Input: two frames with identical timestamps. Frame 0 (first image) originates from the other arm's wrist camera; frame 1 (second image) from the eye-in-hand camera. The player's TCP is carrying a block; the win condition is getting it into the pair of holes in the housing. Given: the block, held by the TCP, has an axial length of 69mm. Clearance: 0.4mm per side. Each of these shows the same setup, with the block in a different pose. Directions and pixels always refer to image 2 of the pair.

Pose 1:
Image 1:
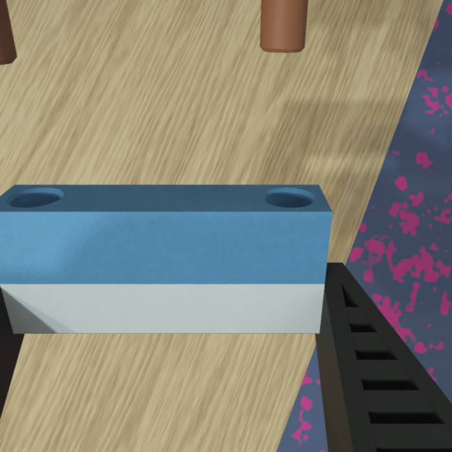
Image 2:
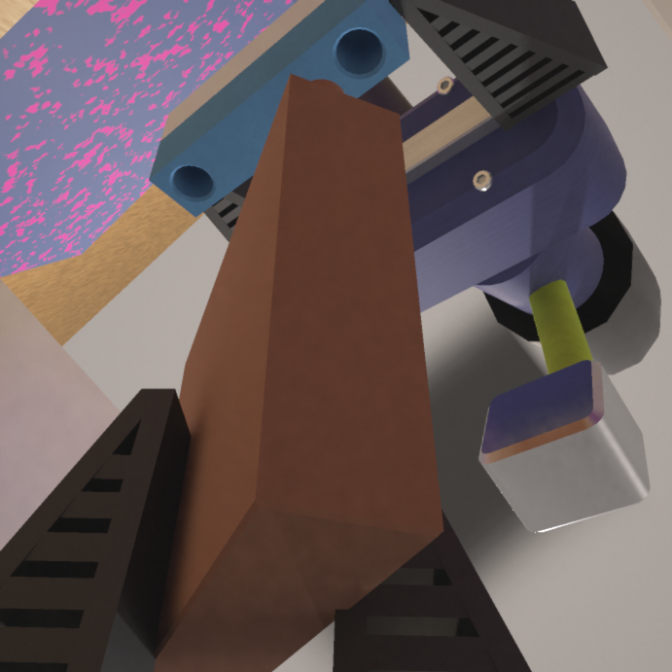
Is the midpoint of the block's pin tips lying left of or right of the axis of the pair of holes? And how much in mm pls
Right, 3.1 mm
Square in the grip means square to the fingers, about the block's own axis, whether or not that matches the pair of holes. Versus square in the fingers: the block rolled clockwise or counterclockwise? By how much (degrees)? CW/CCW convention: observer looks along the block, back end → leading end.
Clockwise, 23°
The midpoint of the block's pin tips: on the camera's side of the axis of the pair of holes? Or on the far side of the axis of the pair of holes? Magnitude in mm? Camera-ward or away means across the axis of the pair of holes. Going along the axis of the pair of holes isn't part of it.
Far side, 1.1 mm
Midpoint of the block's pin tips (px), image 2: (276, 209)
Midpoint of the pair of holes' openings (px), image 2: (269, 124)

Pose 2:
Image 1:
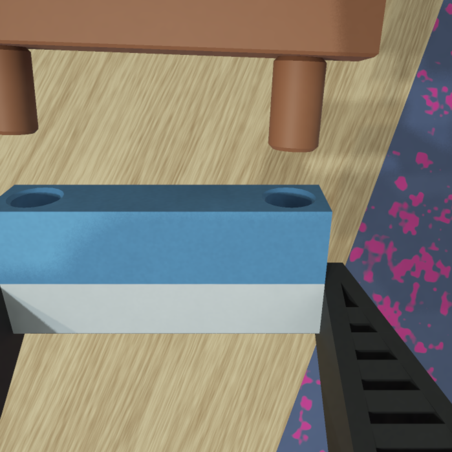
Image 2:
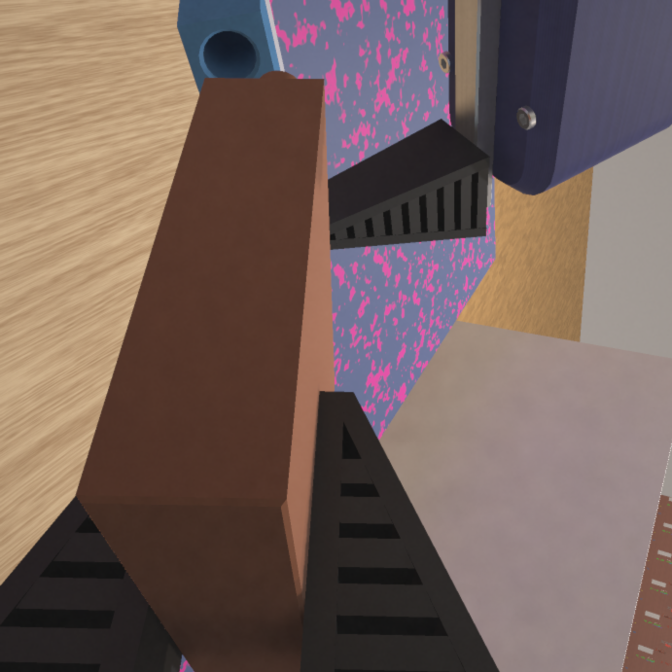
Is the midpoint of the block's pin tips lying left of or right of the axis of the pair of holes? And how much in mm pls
Right, 4.5 mm
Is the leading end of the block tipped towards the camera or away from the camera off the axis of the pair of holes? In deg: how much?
Away, 1°
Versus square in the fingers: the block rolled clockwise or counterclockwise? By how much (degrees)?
0°
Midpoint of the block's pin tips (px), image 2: (290, 211)
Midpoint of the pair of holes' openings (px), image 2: (262, 173)
